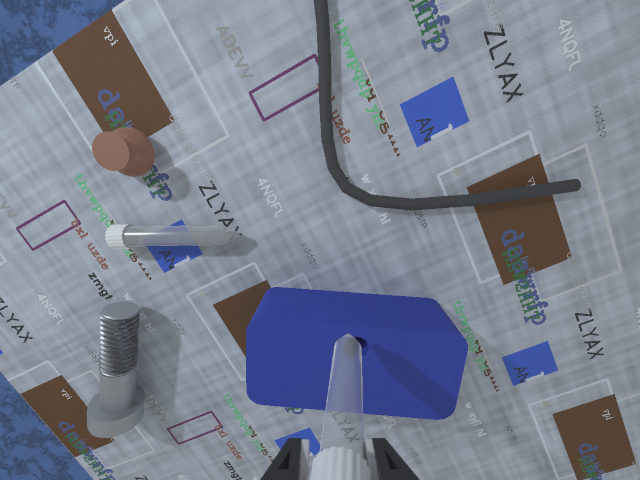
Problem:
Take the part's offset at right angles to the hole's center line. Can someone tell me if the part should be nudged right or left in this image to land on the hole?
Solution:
It should be nudged right.
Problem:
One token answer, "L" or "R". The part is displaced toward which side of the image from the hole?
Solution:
L
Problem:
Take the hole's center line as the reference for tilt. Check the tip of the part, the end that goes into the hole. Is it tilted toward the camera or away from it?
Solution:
Away from it
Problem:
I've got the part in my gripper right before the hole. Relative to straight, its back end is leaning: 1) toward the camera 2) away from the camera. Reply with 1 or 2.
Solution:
1
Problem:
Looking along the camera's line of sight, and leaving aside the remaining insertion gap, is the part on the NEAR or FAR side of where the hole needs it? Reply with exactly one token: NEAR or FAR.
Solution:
NEAR
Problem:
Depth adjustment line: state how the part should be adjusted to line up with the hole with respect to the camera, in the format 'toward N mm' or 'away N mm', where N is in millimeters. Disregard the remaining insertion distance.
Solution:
away 14.3 mm
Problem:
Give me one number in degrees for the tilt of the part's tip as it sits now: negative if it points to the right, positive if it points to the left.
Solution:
-4.0°
